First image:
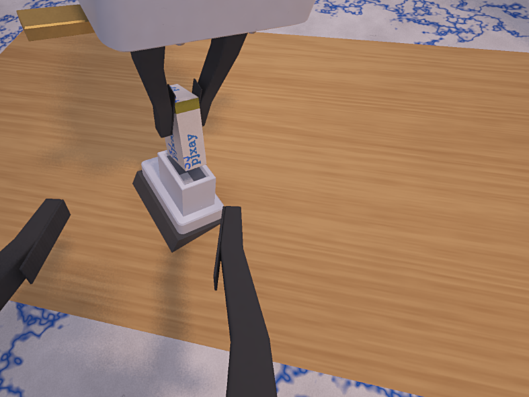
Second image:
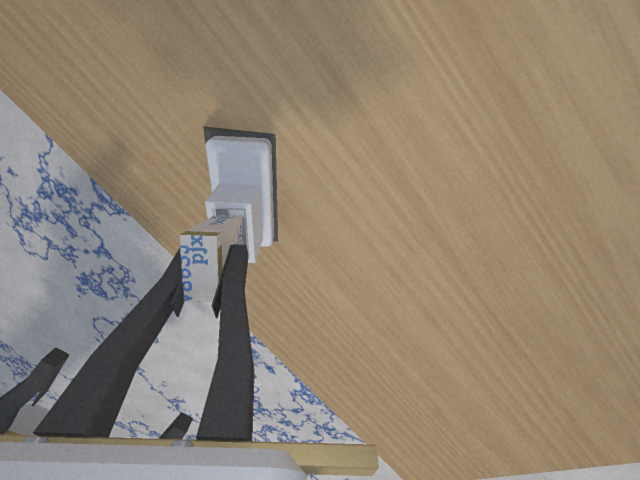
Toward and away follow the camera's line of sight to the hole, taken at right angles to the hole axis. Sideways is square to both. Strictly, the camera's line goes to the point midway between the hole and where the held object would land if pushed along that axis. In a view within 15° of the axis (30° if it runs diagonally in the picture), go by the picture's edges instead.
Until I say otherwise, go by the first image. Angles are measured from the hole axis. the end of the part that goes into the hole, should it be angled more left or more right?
left
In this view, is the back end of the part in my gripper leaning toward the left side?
Yes
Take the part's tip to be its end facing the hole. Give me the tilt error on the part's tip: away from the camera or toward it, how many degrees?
Toward the camera, 14.7°
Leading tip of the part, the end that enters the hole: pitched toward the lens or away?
Toward the lens
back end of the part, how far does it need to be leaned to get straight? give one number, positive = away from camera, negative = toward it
-14.7°
